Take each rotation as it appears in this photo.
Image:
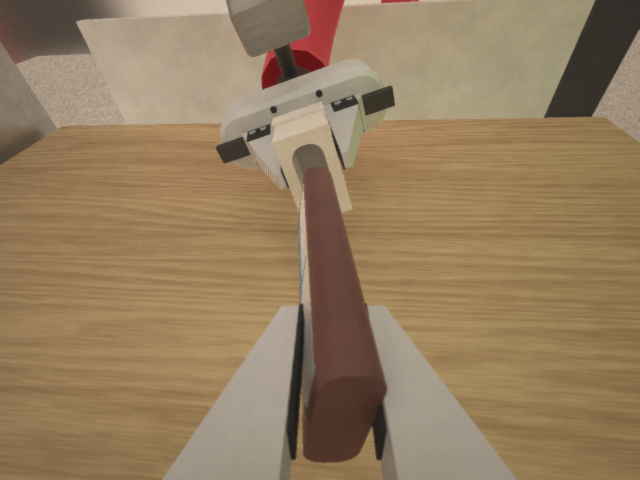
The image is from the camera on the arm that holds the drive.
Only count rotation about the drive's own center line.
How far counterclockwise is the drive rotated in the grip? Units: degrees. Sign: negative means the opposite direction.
-9
